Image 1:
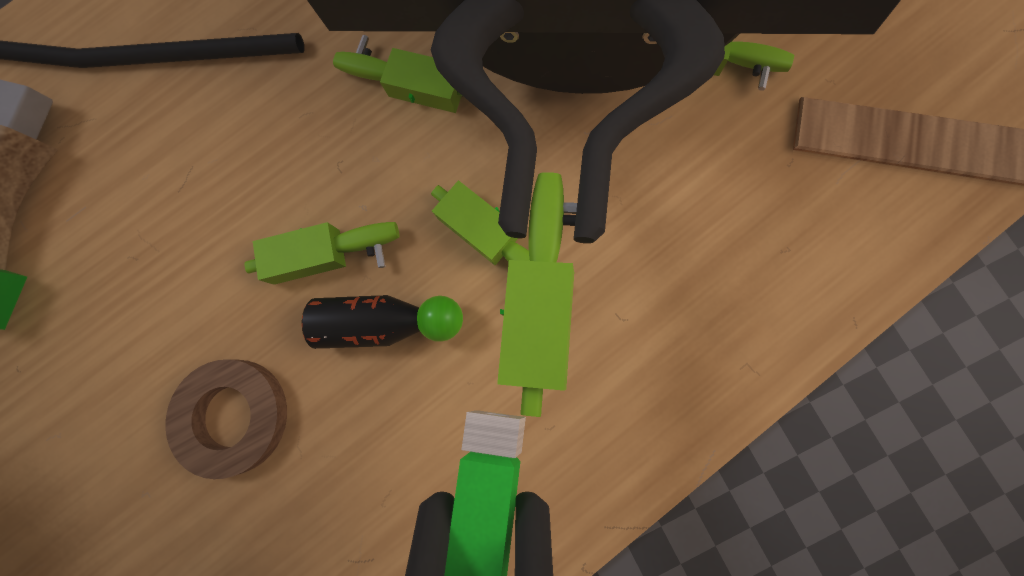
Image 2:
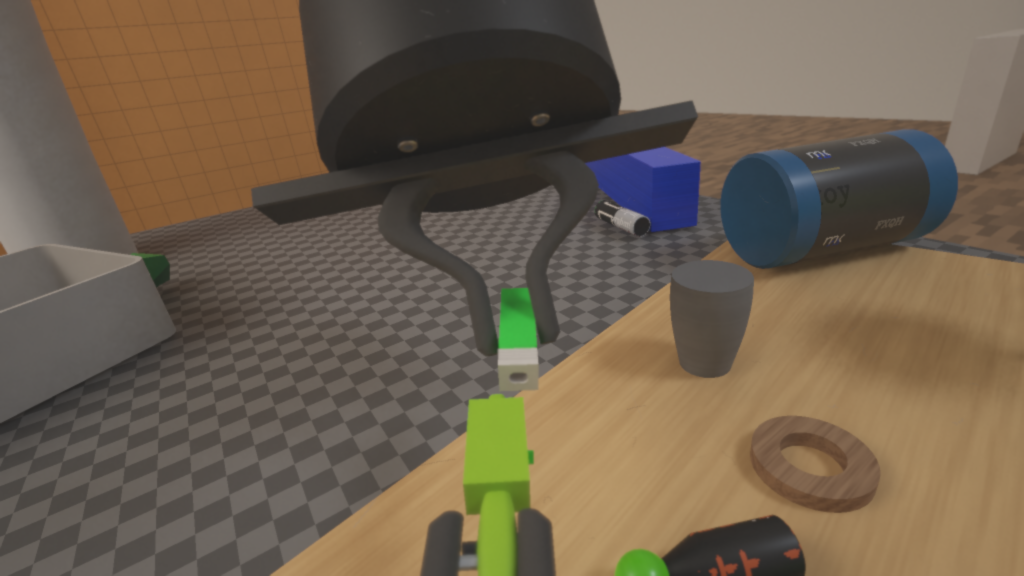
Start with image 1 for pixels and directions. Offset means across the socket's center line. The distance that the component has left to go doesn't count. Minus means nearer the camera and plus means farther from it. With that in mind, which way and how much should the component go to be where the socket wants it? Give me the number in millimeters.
-4.6 mm
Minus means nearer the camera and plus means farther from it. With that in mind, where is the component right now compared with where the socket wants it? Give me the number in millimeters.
+4.6 mm
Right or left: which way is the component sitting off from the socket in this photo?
right
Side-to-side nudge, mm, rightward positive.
-5.8 mm
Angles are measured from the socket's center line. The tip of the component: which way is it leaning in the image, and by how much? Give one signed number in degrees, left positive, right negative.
-2°
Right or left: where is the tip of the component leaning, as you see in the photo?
right
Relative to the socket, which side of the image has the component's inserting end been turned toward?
Right
